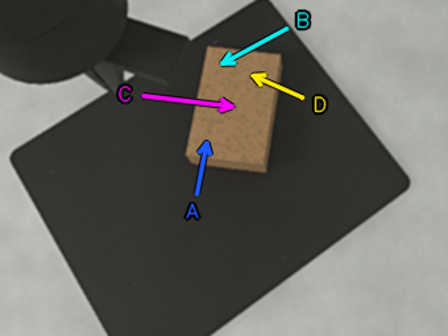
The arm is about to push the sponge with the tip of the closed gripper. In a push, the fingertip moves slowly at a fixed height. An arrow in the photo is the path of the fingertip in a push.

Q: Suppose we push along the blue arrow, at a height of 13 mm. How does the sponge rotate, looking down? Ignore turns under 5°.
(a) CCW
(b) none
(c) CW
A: c
